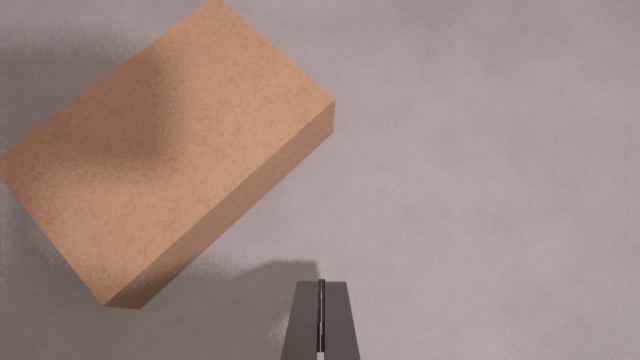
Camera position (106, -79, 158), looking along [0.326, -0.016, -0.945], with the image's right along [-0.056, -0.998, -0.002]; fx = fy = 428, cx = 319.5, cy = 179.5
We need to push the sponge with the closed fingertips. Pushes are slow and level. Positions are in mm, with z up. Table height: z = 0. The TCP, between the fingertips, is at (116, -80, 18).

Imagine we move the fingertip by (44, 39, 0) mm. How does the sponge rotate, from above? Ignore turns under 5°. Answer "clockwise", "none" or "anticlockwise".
none
